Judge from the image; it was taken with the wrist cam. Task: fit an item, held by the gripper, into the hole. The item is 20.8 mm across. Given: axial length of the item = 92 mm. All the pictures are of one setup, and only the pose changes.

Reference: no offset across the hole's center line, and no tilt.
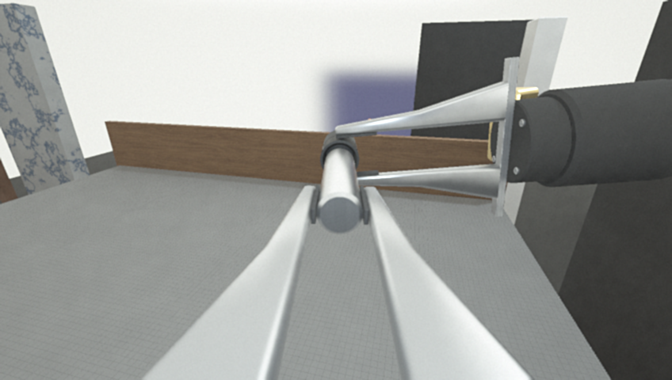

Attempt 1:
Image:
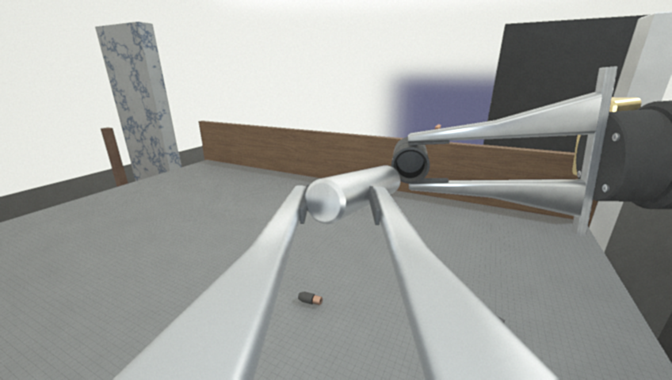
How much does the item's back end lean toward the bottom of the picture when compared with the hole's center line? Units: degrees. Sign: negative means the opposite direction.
-9
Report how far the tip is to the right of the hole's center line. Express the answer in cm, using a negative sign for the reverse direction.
-1.6
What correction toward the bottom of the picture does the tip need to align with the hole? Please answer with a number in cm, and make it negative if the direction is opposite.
-0.5
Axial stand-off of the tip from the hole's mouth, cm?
Can't tell exactly from nearly end-on: about 0.6 to 3.1 cm. A side view would help.

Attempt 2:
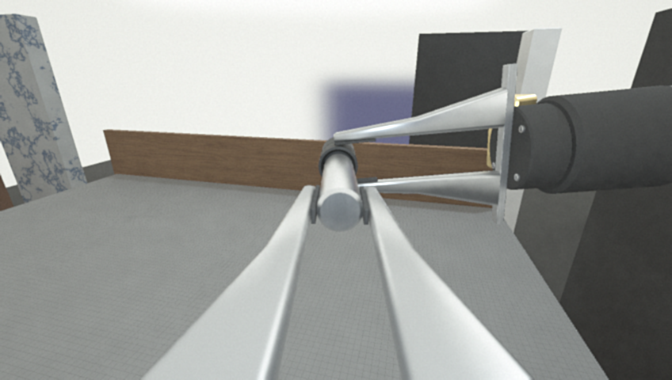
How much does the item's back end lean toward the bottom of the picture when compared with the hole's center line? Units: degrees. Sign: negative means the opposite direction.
-2
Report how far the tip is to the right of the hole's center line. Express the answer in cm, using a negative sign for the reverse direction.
0.0
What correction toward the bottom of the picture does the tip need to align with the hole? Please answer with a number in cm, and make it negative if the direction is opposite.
0.0
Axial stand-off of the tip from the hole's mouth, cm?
Can't tell exactly from nearly end-on: about 0 to 0.6 cm. A side view would help.

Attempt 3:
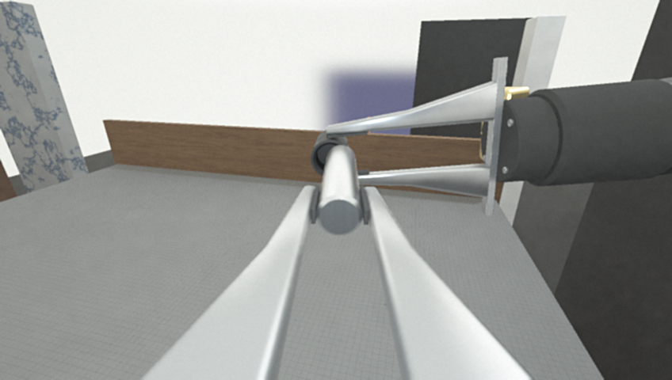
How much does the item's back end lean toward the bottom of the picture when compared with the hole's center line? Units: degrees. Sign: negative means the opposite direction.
+2
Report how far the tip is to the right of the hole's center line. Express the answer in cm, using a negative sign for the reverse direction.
+0.8
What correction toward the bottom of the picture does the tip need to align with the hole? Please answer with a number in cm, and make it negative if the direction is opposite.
+0.3
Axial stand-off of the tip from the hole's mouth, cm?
Can't tell exactly from nearly end-on: about 0 to 1.2 cm. A side view would help.

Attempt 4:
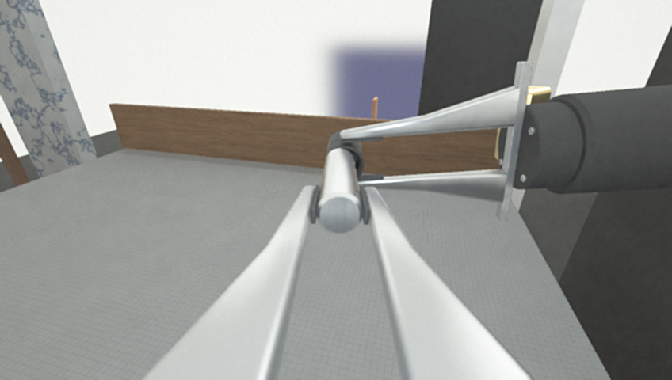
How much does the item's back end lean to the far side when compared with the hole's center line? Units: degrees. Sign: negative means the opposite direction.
-4
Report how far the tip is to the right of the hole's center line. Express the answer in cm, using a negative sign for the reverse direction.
-0.4
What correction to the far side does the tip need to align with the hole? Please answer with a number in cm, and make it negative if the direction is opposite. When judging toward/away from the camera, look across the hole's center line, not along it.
+0.4
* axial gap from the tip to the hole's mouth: 0.4 cm

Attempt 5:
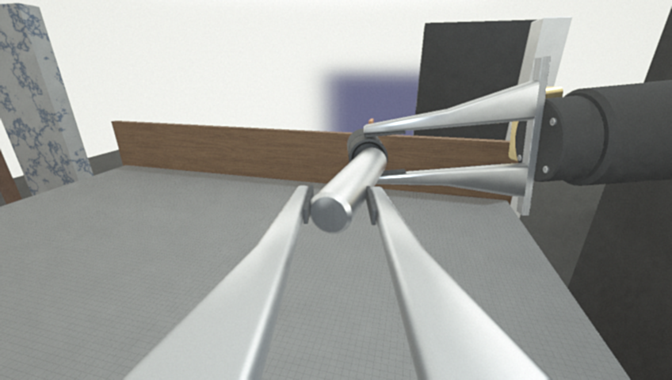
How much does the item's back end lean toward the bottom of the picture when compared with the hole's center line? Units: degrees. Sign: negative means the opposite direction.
+1
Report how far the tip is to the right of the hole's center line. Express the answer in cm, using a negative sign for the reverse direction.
+0.2
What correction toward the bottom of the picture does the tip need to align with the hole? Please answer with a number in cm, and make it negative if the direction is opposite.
+0.1
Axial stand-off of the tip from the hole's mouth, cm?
Can't tell exactly from nearly end-on: about 0 to 1.4 cm. A side view would help.
